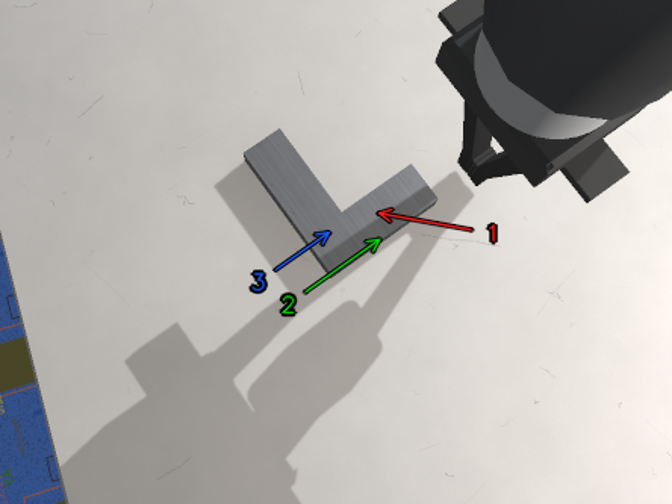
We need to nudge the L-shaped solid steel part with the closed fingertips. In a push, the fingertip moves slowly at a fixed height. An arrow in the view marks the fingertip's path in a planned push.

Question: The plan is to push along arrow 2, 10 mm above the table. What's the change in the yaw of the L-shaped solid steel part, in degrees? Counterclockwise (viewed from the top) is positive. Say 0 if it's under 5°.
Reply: 37
